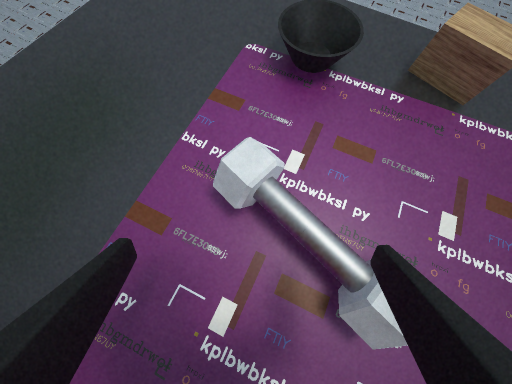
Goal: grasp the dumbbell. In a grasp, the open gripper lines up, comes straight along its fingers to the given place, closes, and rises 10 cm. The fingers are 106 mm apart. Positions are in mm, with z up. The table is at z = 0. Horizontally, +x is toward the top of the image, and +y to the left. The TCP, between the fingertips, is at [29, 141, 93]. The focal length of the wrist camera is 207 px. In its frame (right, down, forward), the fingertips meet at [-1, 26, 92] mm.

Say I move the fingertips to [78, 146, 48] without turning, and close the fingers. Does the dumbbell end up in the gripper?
No

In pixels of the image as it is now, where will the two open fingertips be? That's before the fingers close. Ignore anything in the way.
[173, 183] and [319, 187]

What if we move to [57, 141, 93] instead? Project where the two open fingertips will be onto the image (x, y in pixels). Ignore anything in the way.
[145, 188] and [362, 194]

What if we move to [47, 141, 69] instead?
[162, 218] and [345, 223]

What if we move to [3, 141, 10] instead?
[185, 291] and [322, 294]

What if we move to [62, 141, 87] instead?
[152, 183] and [355, 188]

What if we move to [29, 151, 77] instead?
[129, 249] and [336, 255]

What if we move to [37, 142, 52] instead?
[168, 240] and [334, 244]
